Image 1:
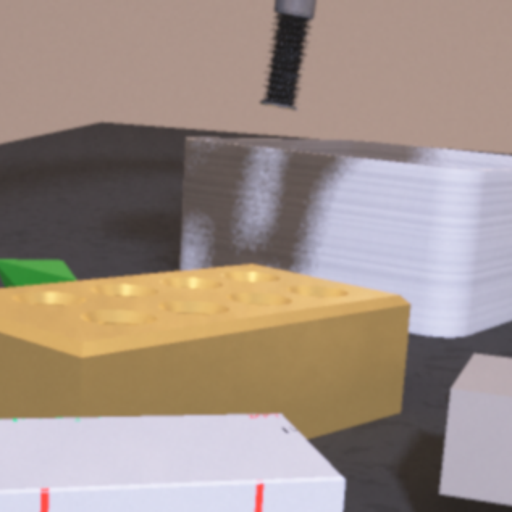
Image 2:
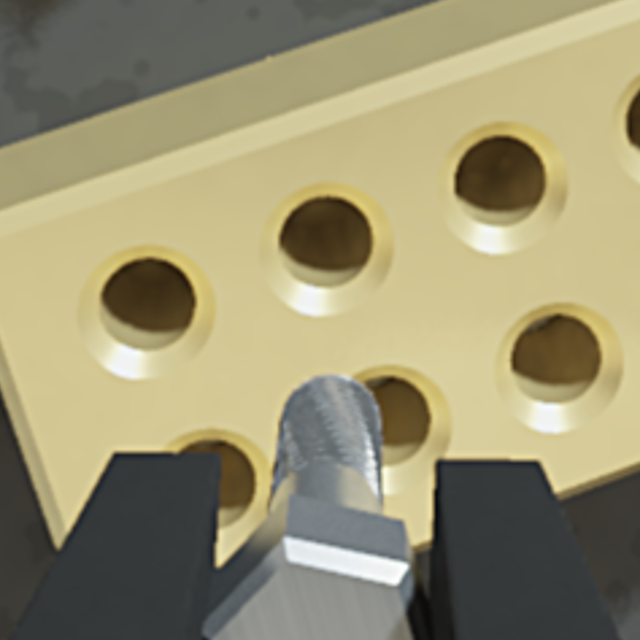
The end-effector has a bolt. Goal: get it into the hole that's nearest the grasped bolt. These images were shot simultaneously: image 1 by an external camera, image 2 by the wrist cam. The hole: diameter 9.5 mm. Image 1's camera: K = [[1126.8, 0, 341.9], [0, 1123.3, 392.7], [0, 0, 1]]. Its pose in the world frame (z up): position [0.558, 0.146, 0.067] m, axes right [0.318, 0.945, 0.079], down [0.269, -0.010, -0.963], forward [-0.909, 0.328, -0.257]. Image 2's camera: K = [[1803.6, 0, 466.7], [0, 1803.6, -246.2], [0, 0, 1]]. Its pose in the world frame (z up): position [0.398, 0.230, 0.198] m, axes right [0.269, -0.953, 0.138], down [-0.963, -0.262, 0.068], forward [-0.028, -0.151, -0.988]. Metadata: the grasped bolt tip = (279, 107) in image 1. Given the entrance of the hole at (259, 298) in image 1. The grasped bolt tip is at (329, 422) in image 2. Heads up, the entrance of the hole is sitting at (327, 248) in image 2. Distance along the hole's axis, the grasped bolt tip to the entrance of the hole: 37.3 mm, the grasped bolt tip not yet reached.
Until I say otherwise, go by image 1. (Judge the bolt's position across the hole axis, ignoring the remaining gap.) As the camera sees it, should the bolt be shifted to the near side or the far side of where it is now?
the near side

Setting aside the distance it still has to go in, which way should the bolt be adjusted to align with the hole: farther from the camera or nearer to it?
Nearer

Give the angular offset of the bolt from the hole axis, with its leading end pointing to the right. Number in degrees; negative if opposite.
-6

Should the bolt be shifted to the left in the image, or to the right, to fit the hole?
It should be shifted to the left.

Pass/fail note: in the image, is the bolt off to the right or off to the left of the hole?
Off to the right

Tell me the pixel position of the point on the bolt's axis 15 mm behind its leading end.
(291, 26)

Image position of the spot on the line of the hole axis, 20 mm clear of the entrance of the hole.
(265, 197)

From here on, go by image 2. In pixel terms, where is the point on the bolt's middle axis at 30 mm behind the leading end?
(321, 612)

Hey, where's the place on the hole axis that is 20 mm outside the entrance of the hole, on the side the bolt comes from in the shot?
(341, 327)

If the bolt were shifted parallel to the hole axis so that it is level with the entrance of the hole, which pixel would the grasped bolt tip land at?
(305, 255)

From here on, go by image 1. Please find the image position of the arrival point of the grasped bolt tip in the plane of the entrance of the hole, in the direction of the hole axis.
(267, 297)

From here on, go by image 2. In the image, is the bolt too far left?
Yes

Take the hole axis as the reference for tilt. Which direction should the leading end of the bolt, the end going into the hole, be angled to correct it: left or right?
left

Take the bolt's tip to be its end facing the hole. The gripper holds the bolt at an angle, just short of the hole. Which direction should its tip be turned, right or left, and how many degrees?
Left, 4 degrees
